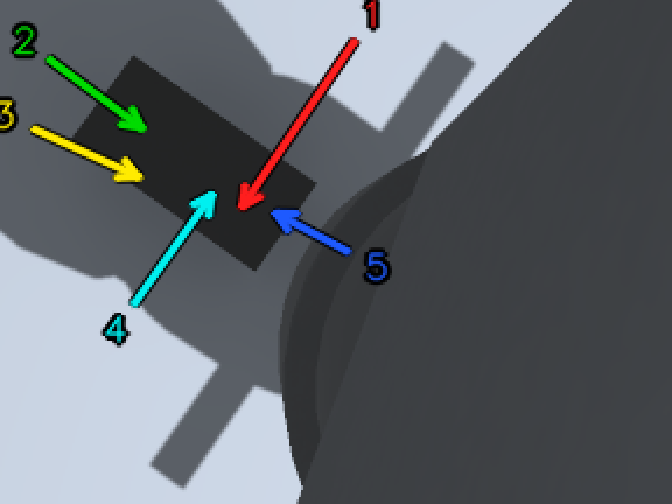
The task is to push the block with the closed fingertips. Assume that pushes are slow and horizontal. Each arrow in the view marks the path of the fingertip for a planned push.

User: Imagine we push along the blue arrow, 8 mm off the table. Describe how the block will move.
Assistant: It slides along with almost no turn.
